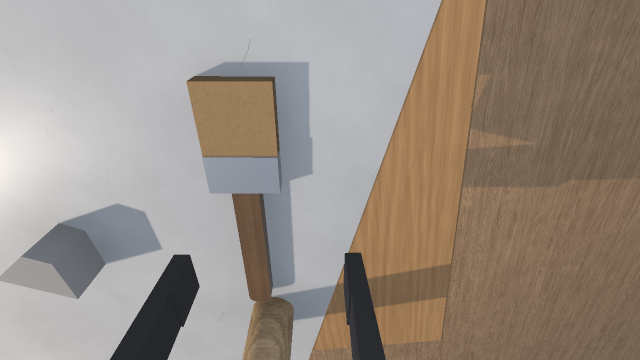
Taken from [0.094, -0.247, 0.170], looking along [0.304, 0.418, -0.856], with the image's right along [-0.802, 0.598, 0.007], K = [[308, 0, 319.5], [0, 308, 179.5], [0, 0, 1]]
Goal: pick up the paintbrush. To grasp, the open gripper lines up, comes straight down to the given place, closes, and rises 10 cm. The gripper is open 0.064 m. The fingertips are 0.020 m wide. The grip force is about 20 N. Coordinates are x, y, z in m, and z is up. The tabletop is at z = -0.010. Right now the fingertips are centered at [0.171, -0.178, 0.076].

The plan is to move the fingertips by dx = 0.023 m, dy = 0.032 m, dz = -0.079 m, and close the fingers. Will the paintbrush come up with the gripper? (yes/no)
no

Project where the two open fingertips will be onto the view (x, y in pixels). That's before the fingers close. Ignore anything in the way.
[245, 224] and [334, 223]

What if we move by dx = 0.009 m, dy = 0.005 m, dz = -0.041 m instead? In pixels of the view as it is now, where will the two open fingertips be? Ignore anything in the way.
[216, 227] and [330, 226]

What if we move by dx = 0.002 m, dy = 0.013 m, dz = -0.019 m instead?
[225, 257] and [352, 255]
